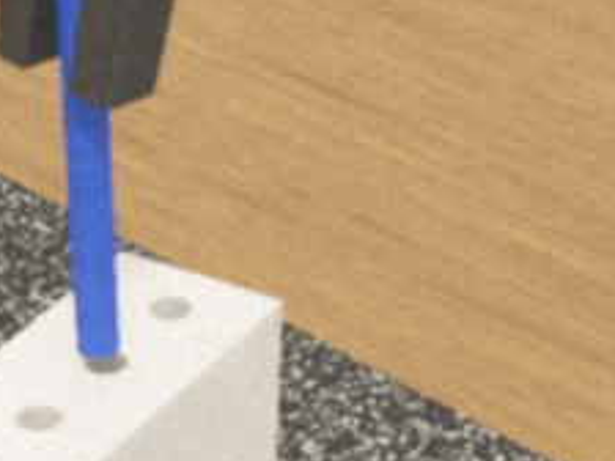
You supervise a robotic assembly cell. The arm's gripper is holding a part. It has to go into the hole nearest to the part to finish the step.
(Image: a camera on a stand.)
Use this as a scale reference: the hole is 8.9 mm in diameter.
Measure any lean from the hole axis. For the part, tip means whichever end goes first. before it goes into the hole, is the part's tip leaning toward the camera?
yes

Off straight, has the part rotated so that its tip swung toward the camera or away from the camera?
Toward the camera

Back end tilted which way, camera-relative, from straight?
Away from the camera.

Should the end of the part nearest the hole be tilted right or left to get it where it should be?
left

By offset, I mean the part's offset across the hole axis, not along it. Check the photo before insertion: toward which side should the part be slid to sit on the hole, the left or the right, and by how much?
The right, 1.4 mm

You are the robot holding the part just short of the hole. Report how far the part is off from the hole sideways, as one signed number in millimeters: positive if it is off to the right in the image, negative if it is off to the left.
-1.4 mm

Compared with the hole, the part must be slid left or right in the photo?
Right
